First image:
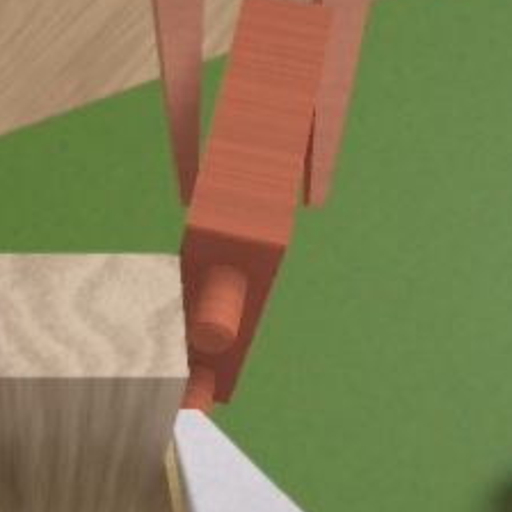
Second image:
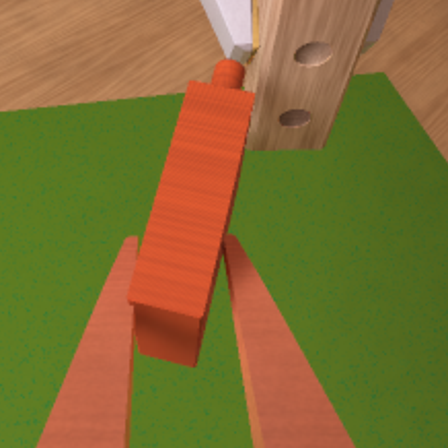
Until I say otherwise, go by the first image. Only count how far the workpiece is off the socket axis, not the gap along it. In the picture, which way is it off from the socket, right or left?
right
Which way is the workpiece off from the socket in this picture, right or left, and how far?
Right, 16.4 mm
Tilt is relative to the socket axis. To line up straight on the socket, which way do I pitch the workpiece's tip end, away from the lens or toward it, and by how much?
Away from the lens, 3°
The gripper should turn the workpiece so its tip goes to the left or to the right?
So the tip goes to the right.
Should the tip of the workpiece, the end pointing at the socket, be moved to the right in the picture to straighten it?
Yes
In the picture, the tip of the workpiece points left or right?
left
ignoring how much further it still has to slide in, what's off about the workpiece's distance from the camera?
it's too far
